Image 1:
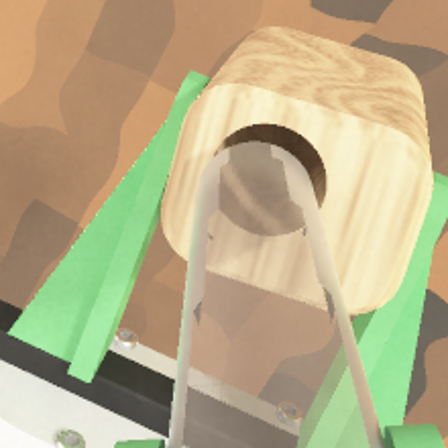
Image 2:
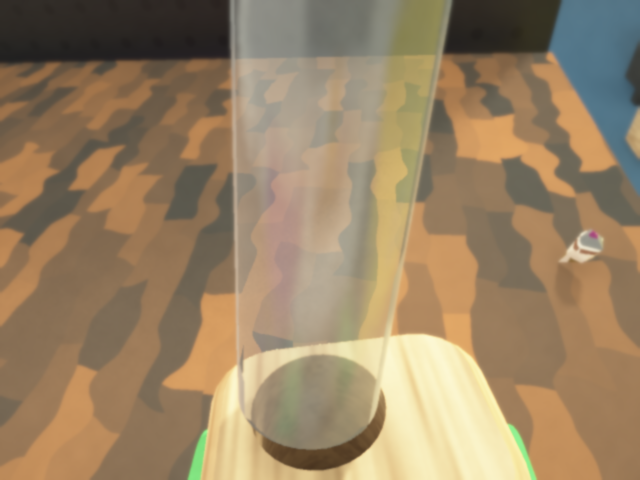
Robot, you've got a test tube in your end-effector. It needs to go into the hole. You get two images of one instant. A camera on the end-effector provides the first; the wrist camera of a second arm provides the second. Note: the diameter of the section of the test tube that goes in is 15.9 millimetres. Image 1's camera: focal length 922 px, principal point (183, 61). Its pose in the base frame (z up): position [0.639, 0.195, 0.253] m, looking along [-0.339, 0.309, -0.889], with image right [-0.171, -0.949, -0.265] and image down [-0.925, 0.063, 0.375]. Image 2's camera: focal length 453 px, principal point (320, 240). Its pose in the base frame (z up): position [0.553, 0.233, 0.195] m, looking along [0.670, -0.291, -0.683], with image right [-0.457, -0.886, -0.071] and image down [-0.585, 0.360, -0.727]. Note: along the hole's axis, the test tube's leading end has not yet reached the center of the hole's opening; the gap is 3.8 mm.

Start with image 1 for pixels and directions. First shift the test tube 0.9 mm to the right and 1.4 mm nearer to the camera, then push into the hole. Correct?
Not yet. Tilt the test tube's tail end 8.5° to the left and 5.1° further from the camera, pivoting on its tip. Then make that move, and slide it straight in.
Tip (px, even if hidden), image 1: (254, 196)
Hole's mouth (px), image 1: (267, 180)
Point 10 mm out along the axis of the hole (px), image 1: (257, 206)
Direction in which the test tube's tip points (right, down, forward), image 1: [0.05, -0.18, 0.98]
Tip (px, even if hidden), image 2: (307, 394)
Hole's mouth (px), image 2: (318, 405)
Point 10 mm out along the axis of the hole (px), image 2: (310, 346)
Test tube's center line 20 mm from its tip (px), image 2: (320, 240)
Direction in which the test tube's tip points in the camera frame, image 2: [-0.07, 0.88, 0.46]
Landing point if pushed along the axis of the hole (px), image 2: (310, 415)
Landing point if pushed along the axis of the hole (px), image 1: (258, 186)
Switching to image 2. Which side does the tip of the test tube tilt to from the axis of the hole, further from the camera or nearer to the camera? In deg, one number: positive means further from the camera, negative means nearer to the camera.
-3.9
